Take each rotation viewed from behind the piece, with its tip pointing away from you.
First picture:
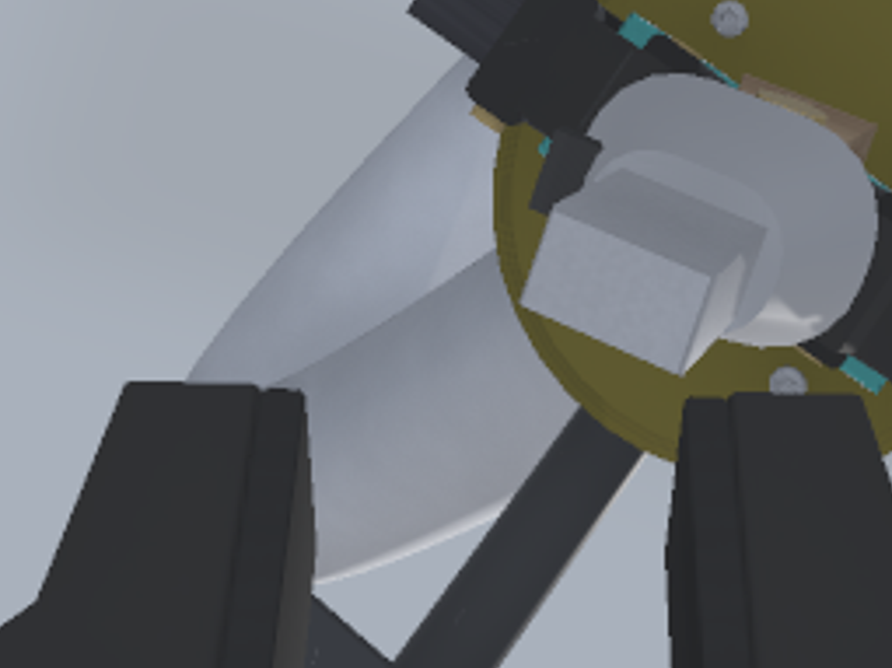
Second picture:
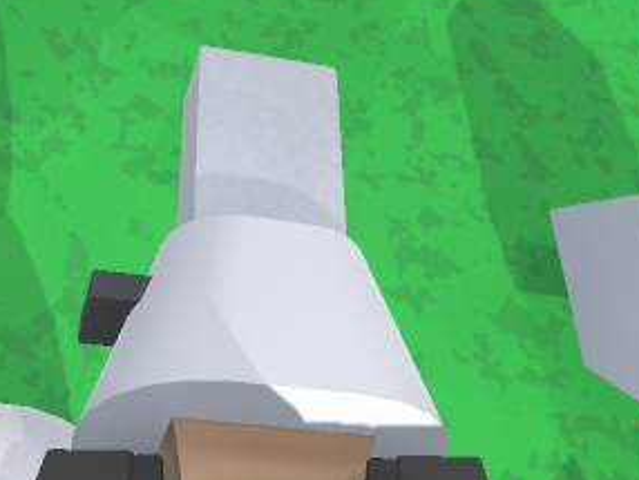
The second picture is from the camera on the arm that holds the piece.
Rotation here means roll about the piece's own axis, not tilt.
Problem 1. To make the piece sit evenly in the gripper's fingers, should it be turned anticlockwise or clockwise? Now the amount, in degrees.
14 degrees anticlockwise
